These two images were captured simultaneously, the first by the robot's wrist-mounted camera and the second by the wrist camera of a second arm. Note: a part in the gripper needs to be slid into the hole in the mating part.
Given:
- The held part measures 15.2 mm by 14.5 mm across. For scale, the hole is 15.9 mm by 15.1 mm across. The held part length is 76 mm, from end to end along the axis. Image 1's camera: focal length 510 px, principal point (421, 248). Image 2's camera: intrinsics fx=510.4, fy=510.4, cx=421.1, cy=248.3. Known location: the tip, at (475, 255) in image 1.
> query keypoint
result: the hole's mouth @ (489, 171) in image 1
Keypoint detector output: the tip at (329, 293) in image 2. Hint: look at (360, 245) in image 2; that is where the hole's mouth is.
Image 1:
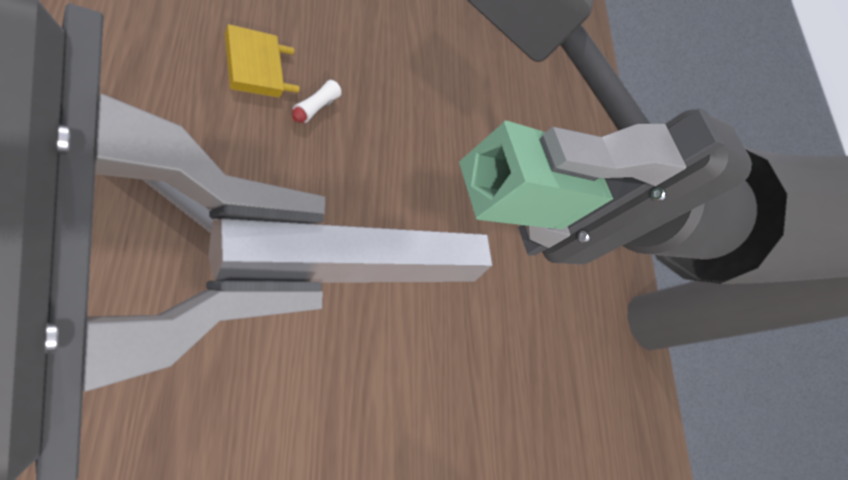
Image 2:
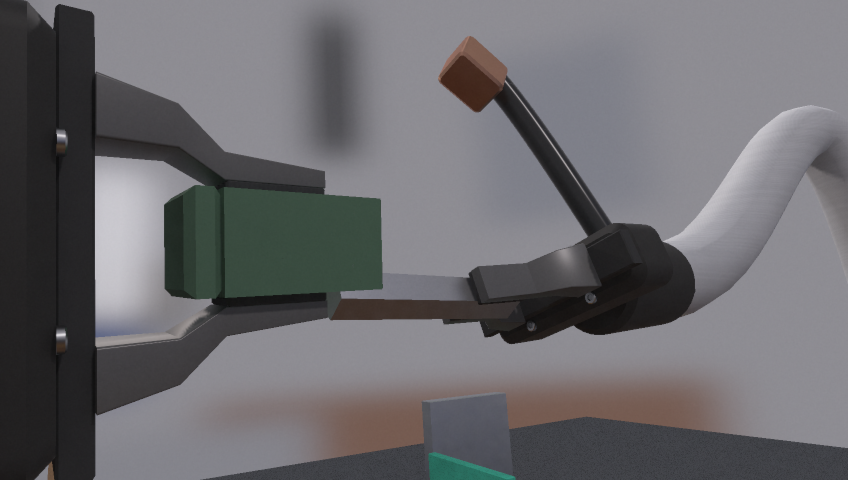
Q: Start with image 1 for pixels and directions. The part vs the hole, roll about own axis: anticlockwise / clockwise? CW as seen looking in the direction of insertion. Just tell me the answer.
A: clockwise
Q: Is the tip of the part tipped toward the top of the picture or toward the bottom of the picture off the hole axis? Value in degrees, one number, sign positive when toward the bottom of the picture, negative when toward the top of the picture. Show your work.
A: Tip at (475, 255)
50 mm back along its center line: (324, 251)
If it were straight, that would be at (331, 247)
The difference has a component of 5.8 px toward the bottom of the picture
At about 3.94 px/mm, that's 5.8 / 3.94 = 1.5 mm
Its rear end leans asin(1.5 / 50) = 2° that way, so its tip points toward the top of the picture
=> -2
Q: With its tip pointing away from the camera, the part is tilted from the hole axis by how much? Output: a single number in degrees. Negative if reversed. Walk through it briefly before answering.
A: If it were straight, the part would be seen about 46° from end-on
It's seen about 50° from end-on
Its rear end leans 50 - 46 = 4° further from the camera, so its tip points nearer to the camera
=> -4
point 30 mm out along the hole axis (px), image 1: (412, 155)
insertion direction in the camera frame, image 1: [0.79, 0.05, 0.61]
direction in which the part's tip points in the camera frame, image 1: [0.83, 0.03, 0.56]
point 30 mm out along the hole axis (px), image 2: (445, 246)
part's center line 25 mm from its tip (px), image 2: (397, 295)
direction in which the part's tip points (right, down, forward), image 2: [-0.80, -0.07, -0.60]
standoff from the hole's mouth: 2.4 mm
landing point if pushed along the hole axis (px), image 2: (322, 294)
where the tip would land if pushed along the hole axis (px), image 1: (481, 256)
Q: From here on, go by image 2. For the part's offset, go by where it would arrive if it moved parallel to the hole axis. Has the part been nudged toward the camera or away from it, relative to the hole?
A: Away from it
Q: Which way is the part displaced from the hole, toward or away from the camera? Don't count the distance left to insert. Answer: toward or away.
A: away
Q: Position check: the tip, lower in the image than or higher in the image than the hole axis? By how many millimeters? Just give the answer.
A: 13.5 mm lower
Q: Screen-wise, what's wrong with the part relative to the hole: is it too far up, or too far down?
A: It's too far down on the screen.
